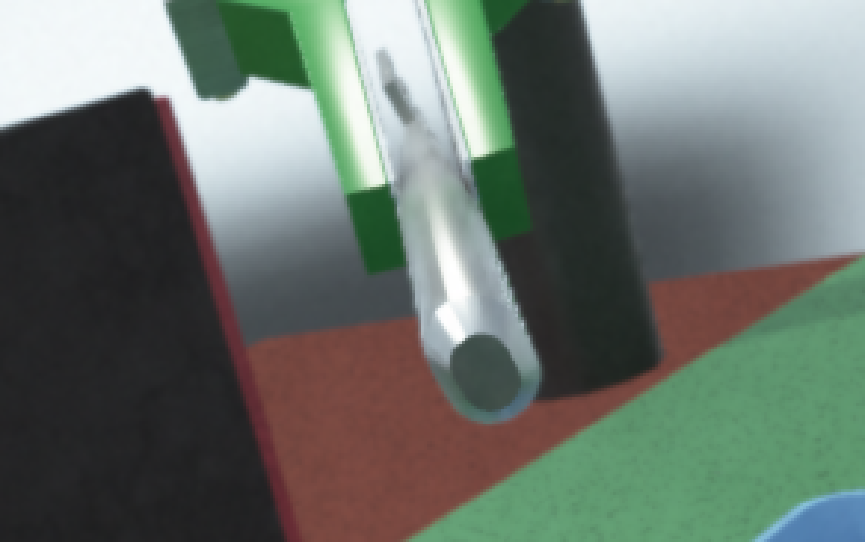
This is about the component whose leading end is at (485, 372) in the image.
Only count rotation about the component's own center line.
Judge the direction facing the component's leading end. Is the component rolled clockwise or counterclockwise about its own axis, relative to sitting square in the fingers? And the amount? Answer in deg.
15° counterclockwise
